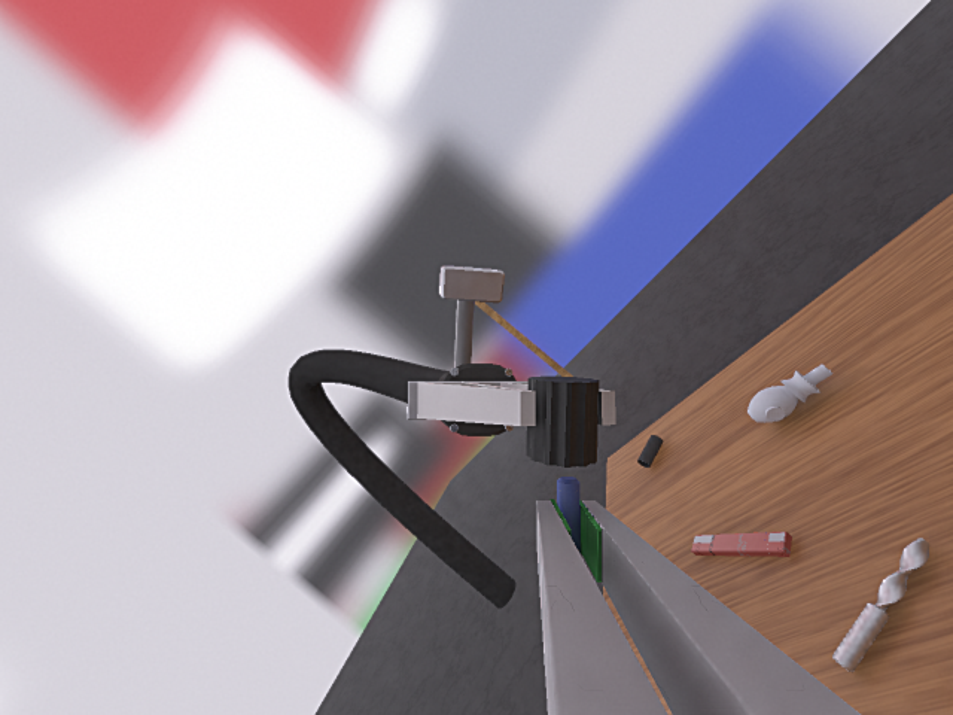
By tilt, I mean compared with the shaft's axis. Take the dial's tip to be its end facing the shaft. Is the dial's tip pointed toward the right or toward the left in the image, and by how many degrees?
Toward the left, 3°
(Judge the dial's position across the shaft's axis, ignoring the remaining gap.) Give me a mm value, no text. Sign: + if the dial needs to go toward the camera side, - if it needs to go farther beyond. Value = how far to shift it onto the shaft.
-9.0
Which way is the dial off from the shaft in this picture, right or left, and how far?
Left, 2.0 mm
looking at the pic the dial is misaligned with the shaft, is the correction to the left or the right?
to the right
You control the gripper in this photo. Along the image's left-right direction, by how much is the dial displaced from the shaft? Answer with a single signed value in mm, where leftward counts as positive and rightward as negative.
+2.0 mm
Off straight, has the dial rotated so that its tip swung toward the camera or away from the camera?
Away from the camera
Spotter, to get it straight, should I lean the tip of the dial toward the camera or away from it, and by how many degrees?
Toward the camera, 6°
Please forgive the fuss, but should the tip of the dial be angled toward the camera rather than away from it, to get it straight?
Yes
